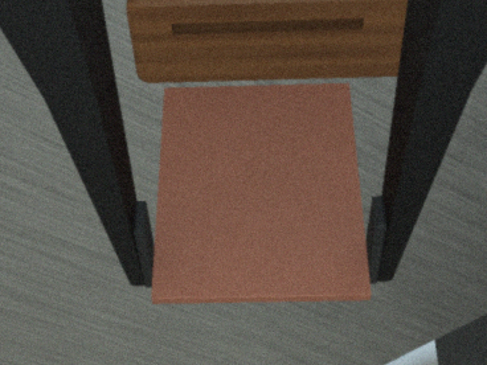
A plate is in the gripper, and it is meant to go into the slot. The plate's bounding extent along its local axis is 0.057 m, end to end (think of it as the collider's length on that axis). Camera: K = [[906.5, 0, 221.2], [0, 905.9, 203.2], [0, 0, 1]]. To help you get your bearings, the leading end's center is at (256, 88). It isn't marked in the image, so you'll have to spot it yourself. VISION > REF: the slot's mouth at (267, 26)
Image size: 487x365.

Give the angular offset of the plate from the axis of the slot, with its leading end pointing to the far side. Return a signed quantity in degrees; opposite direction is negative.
0
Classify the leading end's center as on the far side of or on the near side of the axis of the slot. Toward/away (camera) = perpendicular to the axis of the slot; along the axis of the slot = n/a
far side
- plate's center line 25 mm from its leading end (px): (258, 171)
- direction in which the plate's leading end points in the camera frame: [0.01, -0.81, 0.59]
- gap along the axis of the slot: 9.9 mm
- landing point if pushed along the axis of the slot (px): (255, 58)
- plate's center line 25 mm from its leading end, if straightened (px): (258, 171)
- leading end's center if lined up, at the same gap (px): (268, 56)
